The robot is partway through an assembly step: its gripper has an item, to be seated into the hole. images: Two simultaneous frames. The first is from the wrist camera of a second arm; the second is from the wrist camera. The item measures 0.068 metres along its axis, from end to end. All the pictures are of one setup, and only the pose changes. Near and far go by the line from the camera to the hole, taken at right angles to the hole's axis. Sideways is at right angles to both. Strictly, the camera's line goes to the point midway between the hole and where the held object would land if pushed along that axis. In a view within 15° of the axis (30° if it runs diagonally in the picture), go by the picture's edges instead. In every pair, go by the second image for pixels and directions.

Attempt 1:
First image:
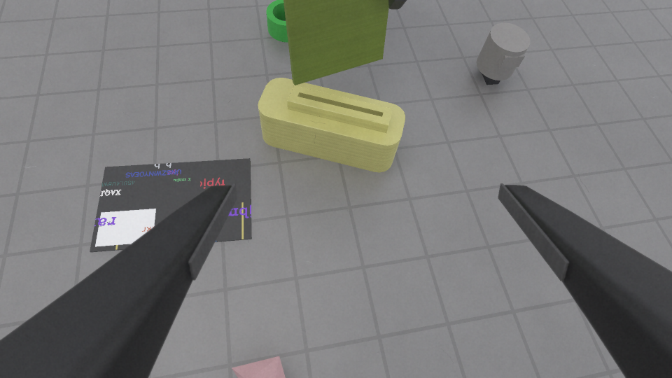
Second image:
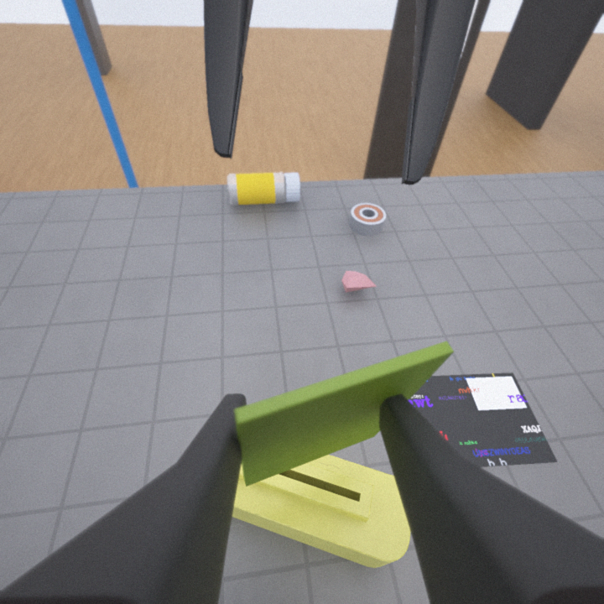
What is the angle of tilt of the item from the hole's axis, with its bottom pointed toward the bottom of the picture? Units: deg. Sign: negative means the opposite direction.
-4
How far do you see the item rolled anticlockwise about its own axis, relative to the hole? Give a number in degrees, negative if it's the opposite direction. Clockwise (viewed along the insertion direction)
+38
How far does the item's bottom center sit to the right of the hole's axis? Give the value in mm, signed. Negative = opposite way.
+2.9
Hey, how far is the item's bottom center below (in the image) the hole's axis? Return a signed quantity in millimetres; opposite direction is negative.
-0.3
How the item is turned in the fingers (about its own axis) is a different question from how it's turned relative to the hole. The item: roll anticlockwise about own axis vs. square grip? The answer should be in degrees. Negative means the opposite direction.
+20
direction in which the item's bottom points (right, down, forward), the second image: [-0.10, 0.59, 0.80]

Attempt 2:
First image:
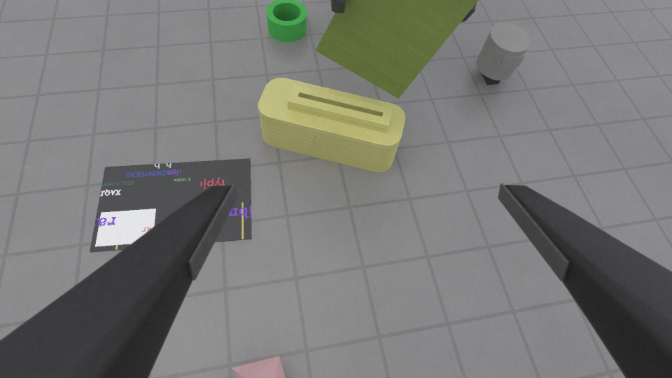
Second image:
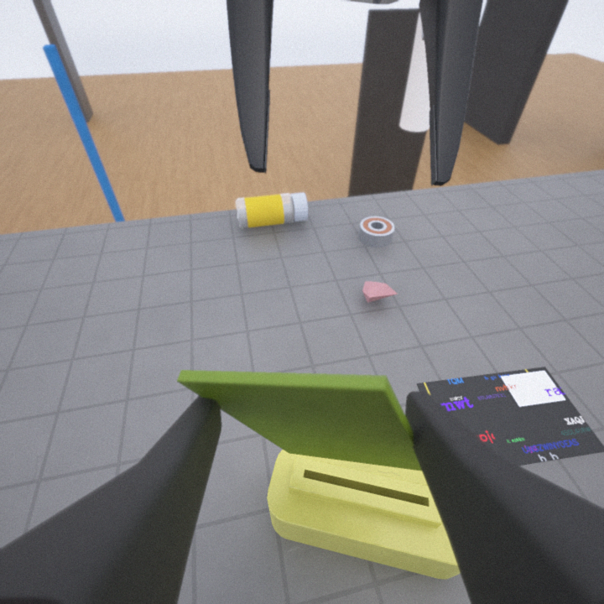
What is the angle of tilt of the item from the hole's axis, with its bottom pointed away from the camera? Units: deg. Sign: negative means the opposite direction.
+16
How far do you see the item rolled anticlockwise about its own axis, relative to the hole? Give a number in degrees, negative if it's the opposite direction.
-1
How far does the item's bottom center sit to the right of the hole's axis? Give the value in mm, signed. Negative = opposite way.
-7.4
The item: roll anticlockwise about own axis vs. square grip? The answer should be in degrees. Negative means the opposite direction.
-13
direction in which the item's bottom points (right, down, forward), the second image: [0.37, 0.57, 0.74]
